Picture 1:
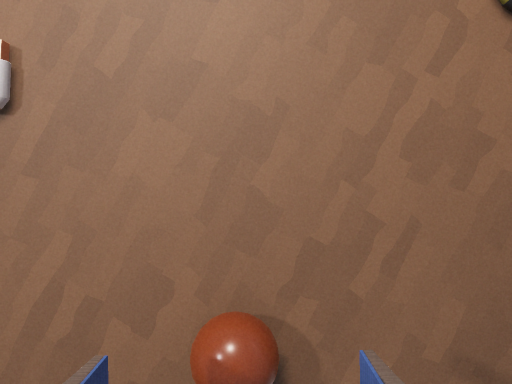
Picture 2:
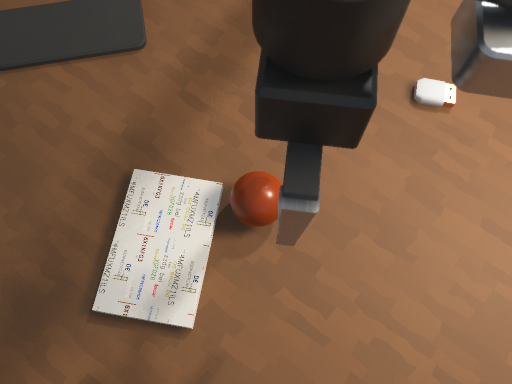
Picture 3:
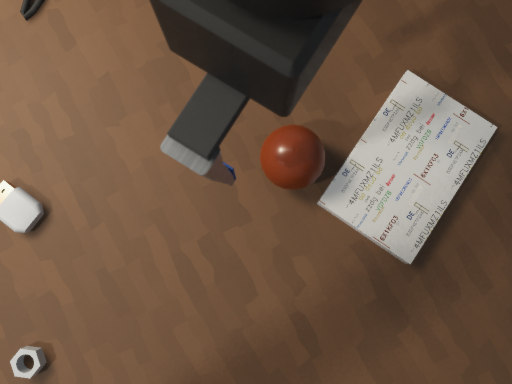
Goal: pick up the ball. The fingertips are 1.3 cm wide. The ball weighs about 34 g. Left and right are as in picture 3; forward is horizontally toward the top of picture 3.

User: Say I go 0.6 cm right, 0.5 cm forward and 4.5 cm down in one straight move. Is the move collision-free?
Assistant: Yes
